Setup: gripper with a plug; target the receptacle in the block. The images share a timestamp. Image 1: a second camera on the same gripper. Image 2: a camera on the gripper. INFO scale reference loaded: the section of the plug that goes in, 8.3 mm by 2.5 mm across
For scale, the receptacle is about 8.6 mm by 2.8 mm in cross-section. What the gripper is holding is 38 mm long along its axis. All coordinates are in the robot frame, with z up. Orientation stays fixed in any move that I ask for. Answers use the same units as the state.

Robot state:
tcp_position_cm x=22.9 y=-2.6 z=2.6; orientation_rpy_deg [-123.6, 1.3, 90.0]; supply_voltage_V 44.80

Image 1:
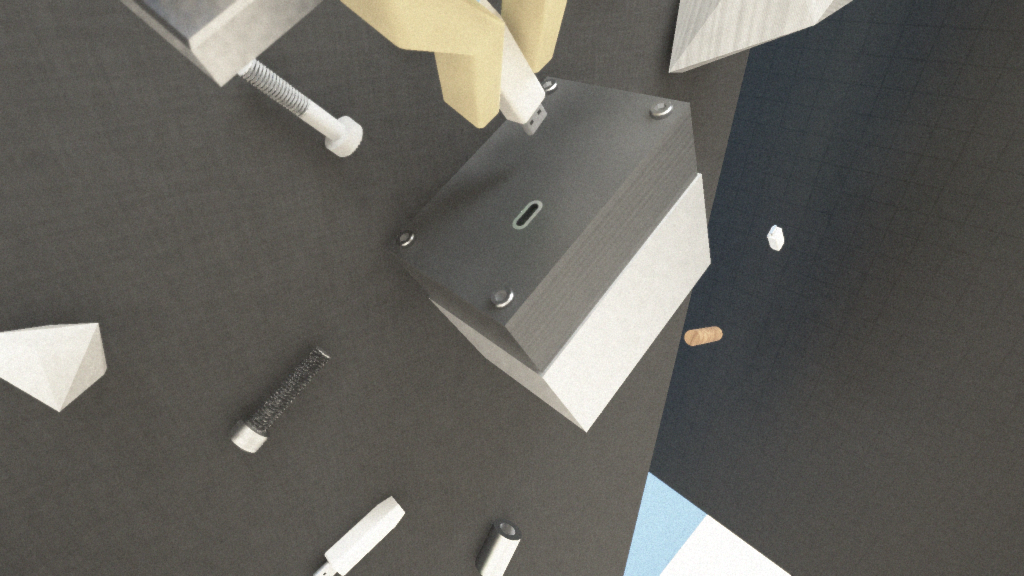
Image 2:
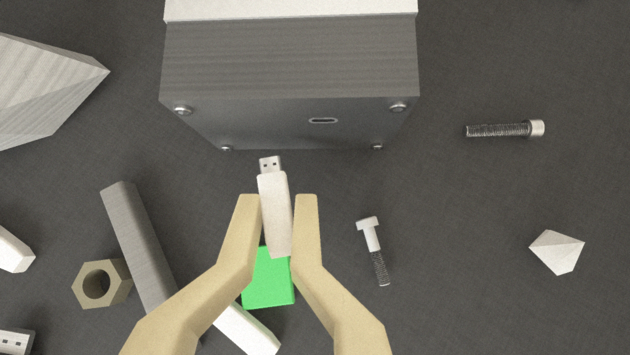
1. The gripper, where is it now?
x=22.9 y=-2.6 z=2.6
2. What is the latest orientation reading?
[-123.6, 1.3, 90.0]
